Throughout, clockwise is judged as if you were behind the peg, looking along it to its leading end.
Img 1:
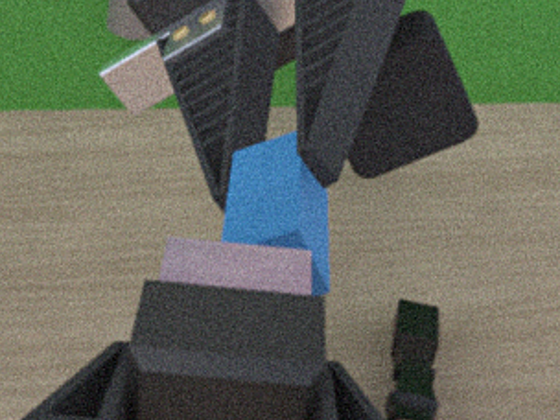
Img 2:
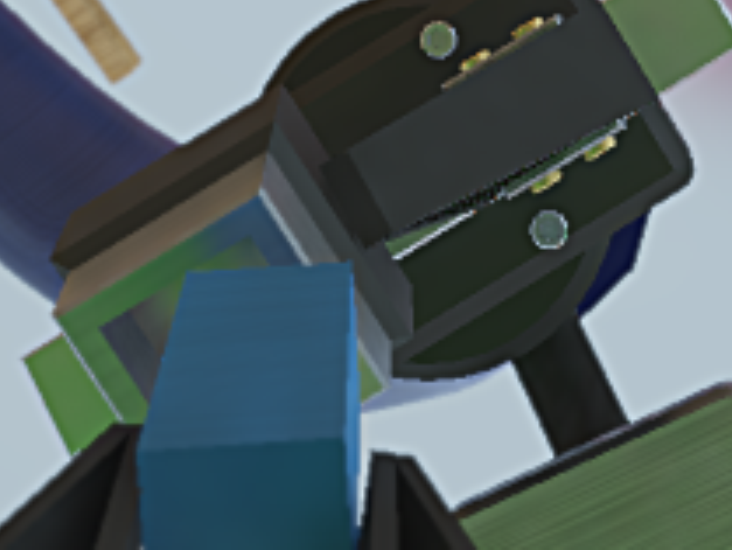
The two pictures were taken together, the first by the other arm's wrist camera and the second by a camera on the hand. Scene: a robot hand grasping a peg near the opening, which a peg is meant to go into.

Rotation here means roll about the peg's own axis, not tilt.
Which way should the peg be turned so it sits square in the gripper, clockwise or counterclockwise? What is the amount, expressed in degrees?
clockwise, 11 degrees
